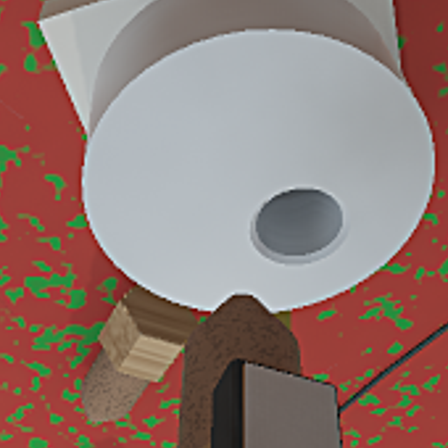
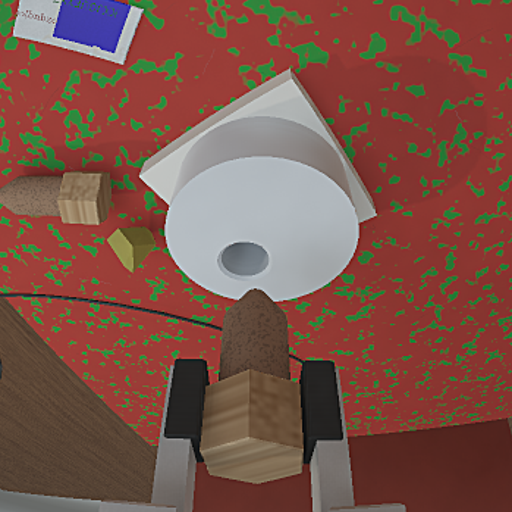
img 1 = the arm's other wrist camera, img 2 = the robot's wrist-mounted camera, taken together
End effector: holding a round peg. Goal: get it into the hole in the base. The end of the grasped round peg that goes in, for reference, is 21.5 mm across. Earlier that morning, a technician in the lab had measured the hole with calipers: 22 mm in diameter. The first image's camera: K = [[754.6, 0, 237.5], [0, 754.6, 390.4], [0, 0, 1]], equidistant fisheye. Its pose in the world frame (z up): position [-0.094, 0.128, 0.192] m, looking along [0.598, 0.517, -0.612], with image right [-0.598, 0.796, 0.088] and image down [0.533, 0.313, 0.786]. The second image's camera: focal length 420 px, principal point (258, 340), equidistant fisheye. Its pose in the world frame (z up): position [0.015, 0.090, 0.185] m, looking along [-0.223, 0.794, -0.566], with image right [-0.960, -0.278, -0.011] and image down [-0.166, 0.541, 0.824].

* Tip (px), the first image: (242, 306)
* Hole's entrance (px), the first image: (300, 227)
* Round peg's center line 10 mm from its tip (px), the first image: (241, 343)
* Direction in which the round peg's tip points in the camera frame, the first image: [0.00, -0.76, 0.65]
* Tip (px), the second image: (255, 296)
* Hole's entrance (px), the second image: (245, 262)
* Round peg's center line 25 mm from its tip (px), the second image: (254, 350)
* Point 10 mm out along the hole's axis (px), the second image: (244, 278)
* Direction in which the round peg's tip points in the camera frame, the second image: [0.00, -0.76, 0.65]
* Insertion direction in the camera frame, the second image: [0.01, -0.82, 0.57]
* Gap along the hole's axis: 38.5 mm
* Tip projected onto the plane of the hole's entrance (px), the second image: (257, 226)
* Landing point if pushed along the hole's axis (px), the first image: (226, 189)
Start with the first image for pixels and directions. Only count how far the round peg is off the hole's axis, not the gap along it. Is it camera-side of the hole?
Yes.
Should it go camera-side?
No.
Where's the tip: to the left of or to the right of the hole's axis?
Left
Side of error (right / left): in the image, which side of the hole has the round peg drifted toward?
Left
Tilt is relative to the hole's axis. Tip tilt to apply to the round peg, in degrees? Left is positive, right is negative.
+5°
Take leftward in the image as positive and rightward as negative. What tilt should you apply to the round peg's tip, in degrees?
5°
